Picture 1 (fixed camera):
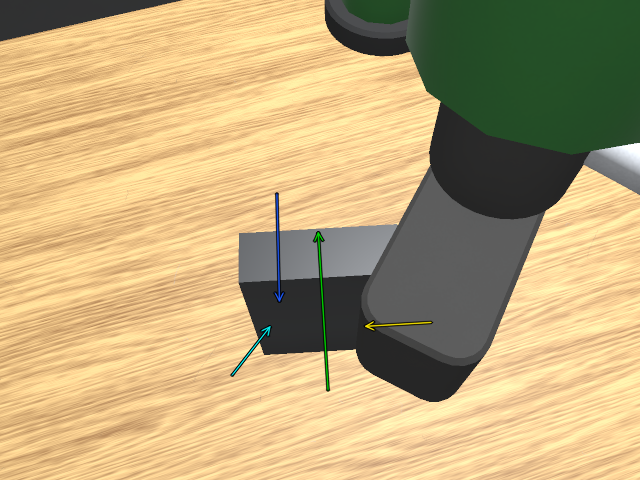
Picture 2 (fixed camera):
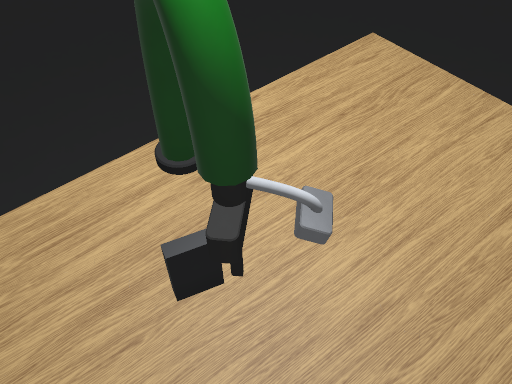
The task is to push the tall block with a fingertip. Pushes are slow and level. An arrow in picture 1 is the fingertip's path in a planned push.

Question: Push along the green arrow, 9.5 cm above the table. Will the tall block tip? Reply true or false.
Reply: true
